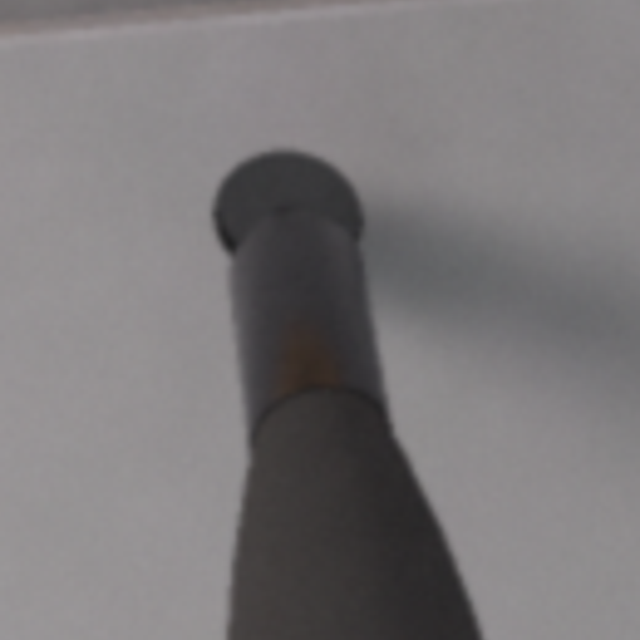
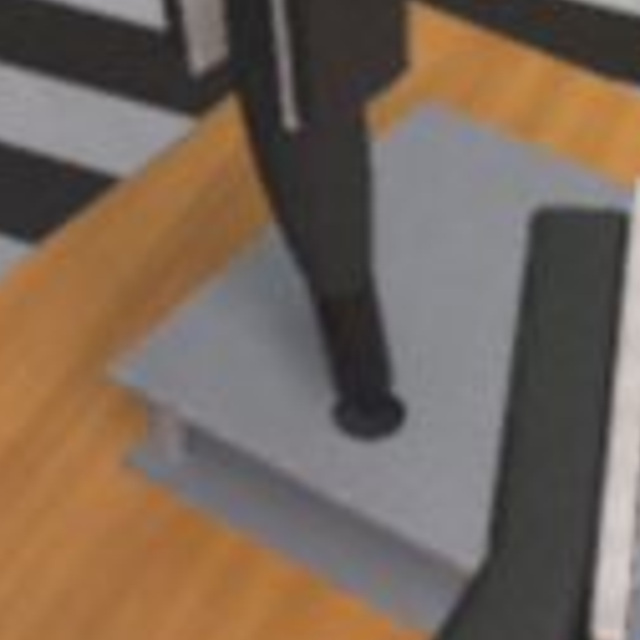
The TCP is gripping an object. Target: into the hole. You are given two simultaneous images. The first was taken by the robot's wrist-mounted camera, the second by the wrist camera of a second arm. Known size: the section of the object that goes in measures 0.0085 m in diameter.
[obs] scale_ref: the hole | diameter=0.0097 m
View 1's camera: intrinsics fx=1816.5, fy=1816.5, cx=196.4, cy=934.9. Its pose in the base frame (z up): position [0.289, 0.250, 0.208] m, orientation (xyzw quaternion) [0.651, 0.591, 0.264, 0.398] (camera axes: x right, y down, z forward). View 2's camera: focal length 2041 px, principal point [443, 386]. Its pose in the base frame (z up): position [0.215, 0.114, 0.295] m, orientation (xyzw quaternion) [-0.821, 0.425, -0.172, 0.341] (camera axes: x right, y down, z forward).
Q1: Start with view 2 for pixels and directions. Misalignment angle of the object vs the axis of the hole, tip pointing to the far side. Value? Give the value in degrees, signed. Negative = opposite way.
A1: -7.8
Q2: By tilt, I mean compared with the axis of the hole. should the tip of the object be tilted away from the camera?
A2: yes
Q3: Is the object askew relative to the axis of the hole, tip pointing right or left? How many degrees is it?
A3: Right, 7.7°
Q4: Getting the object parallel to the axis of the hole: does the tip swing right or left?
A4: Left
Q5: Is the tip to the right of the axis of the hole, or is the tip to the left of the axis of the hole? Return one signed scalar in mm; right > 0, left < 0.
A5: 0.0
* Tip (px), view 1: [288, 229]
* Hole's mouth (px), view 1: [287, 219]
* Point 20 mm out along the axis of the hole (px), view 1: [253, 429]
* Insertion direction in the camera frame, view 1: [0.13, -0.83, 0.54]
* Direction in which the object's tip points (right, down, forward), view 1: [-0.06, -0.83, 0.56]
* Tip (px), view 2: [369, 407]
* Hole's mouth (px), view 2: [369, 413]
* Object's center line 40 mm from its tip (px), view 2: [310, 144]
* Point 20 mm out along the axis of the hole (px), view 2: [363, 300]
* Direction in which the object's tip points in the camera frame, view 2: [0.15, 0.78, 0.61]
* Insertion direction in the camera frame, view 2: [0.01, 0.71, 0.71]
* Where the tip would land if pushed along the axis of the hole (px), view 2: [369, 412]
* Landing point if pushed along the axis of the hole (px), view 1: [290, 221]
